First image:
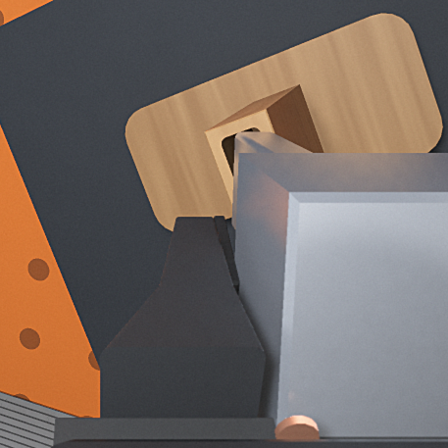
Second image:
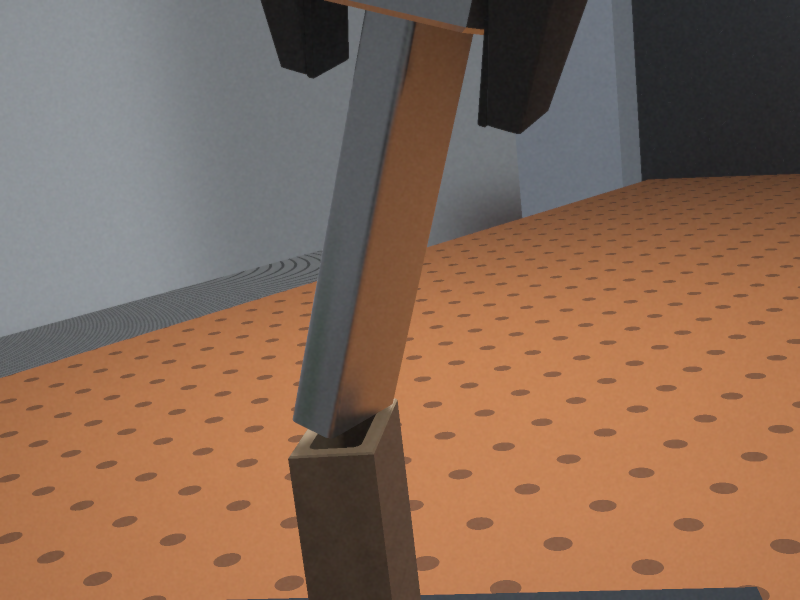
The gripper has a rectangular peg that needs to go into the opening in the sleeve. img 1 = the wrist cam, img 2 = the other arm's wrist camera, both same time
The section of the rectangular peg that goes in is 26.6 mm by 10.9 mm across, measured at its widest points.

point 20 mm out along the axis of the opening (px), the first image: [242, 193]
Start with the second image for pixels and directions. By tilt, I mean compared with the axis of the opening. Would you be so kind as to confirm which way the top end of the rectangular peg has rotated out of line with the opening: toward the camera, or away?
Toward
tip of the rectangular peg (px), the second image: [344, 410]
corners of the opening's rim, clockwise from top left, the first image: [219, 139], [258, 125], [291, 217], [252, 229]
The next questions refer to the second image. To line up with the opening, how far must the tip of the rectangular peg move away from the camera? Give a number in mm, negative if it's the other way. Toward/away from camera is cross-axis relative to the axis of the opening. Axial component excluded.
0.0
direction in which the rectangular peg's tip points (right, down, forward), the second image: [-0.19, 0.92, 0.33]
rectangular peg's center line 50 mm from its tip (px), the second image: [387, 194]
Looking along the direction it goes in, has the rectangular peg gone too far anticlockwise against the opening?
No
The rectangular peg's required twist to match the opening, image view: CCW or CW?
CCW
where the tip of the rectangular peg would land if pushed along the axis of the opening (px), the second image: [346, 425]
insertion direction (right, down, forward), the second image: [0.11, 0.97, 0.20]
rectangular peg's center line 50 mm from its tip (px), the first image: [296, 219]
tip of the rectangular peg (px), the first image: [253, 181]
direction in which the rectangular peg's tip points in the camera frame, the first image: [0.00, -0.23, 0.97]
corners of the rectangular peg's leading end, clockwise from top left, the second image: [289, 419], [357, 384], [395, 402], [330, 440]
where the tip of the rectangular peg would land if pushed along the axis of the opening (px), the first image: [255, 178]
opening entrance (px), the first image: [255, 178]
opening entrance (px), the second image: [346, 425]
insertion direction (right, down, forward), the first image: [0.33, -0.25, 0.91]
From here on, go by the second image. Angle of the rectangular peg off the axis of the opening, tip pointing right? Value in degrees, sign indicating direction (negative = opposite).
-17
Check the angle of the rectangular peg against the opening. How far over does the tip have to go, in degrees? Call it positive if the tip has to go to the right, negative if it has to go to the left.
+17°
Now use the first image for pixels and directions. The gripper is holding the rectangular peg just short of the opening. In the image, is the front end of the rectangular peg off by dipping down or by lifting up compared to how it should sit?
down
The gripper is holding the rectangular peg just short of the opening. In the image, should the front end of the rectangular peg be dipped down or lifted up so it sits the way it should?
up
